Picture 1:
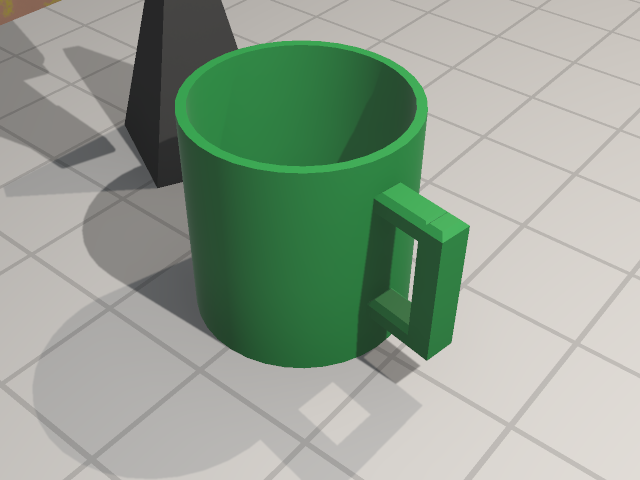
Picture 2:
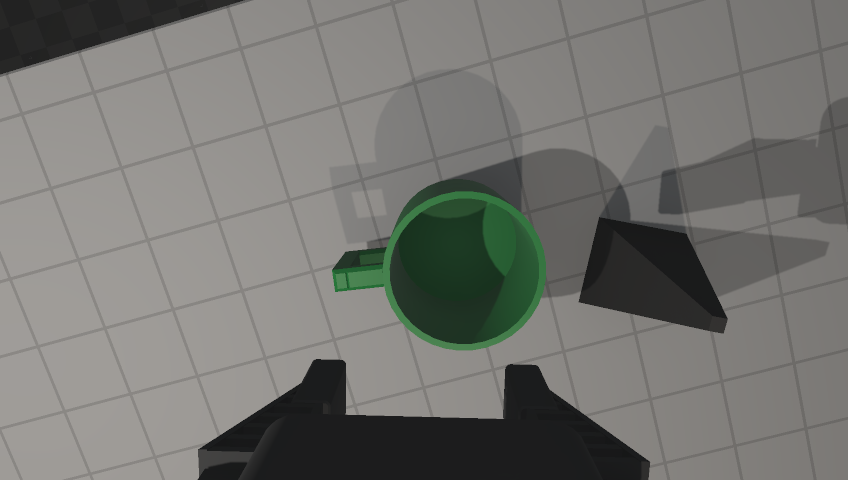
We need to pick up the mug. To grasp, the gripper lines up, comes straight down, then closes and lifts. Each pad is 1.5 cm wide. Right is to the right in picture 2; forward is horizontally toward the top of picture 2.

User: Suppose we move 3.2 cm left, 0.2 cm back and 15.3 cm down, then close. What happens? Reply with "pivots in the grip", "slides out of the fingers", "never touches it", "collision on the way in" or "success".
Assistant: success
